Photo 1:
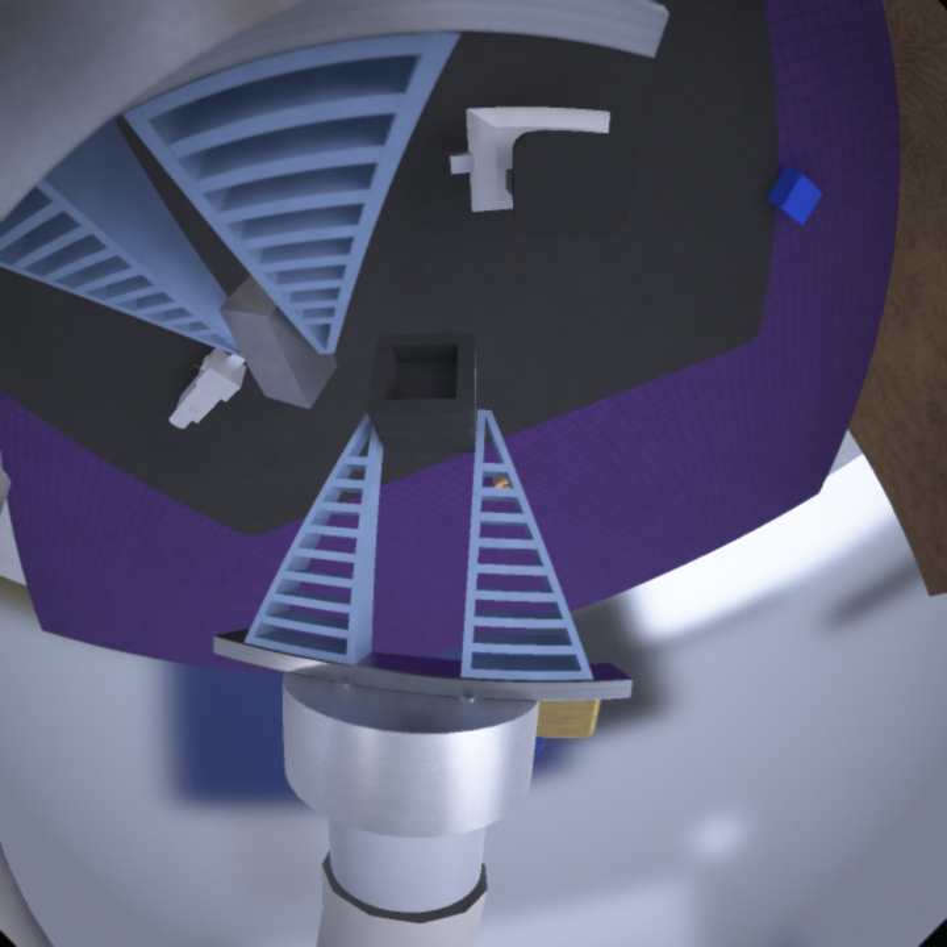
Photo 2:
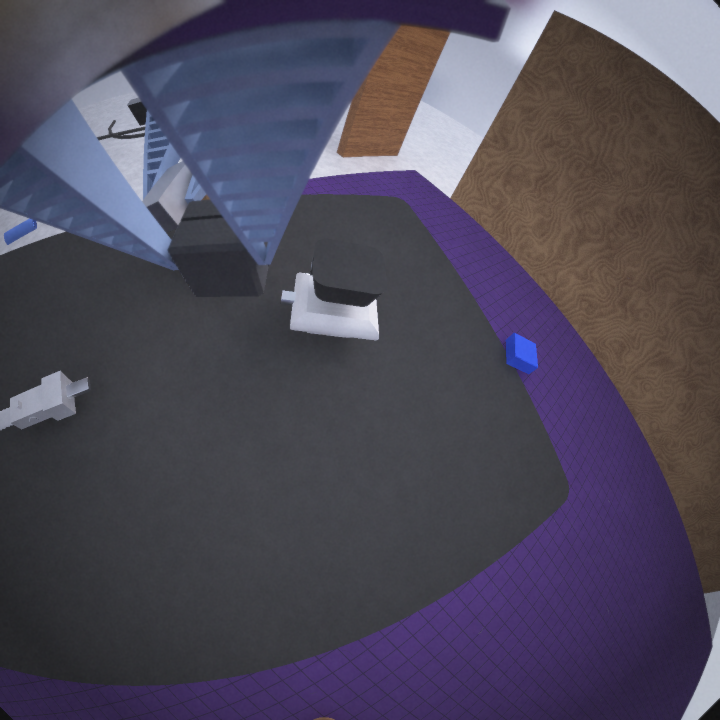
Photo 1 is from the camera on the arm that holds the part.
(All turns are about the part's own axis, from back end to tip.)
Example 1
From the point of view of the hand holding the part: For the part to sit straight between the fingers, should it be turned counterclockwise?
Yes
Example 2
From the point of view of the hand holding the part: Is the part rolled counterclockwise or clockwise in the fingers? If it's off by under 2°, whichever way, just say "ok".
Clockwise
